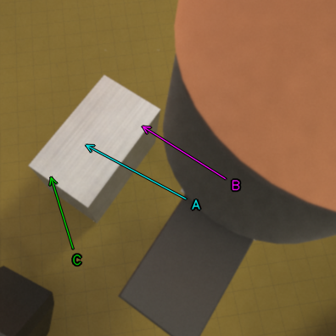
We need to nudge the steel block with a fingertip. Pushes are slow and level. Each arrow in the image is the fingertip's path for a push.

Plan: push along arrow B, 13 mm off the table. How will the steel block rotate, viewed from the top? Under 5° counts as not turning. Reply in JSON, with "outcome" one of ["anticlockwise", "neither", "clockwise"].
{"outcome": "anticlockwise"}
